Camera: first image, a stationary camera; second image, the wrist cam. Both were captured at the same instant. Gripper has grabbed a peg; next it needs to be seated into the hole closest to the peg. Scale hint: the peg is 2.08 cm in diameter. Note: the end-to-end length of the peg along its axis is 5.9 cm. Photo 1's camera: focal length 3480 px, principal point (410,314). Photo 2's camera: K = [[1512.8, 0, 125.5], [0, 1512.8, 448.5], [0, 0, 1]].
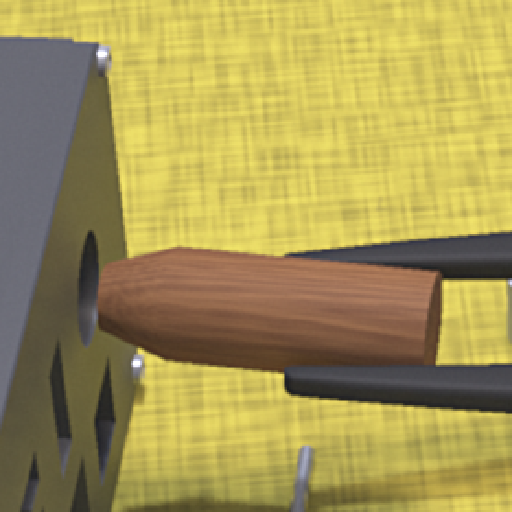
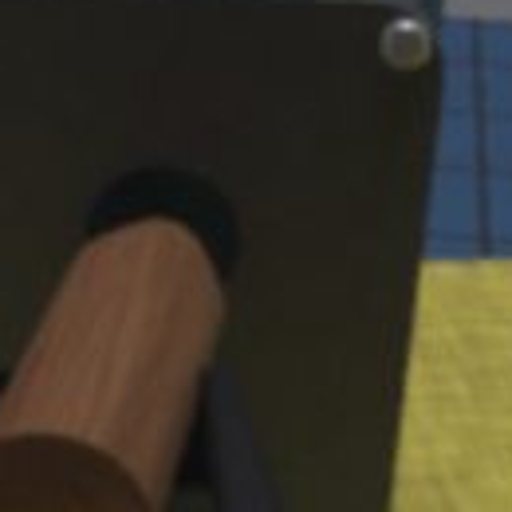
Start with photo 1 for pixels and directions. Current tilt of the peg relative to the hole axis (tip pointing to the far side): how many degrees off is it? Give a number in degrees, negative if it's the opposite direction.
3

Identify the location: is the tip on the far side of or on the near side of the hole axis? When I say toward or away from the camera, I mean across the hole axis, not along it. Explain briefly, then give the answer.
Photo 1: tip at (105,296), hole at (88,288)
Photo 2: tip at (160,260), hole at (162,239)
Let g be the gap along the axis, d the offset away from photo 1's camera, and s the offset downward in photo 1
s ≈ 1.3 mm
In photo 1 it looks 3.0 mm out along the axis: 0.98 g + 0.18 d = 3.0
In photo 2 it looks 0.4 mm across the axis (right is positive): 0.85 d - 0.53 s = 0.4
Solving: g = 2.8 mm, d = 1.3 mm
=> Far side

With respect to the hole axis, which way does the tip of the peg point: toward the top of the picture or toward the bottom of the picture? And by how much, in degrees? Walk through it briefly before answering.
Tip at (105,296)
50 mm back along its center line: (380,325)
If it were straight, that would be at (383,308)
The difference has a component of 16.8 px toward the bottom of the picture
At about 5.65 px/mm, that's 16.8 / 5.65 = 3.0 mm
Its back end leans asin(3.0 / 50) = 3° that way, so its tip points toward the top of the picture
=> Up, 3°
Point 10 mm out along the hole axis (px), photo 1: (144,291)
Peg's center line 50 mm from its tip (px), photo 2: (75,467)
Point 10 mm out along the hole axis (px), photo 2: (154,272)
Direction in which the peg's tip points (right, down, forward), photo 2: [0.20, -0.54, 0.82]
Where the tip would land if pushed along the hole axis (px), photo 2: (162,251)
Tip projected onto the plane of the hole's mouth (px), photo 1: (89,296)

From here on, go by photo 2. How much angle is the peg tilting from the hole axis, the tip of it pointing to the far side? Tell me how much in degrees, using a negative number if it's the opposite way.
-1

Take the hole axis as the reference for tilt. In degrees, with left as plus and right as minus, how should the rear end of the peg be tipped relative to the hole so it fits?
-4°

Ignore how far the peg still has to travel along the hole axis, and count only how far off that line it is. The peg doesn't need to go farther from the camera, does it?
No, it doesn't.

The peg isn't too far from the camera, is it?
Yes, it is.
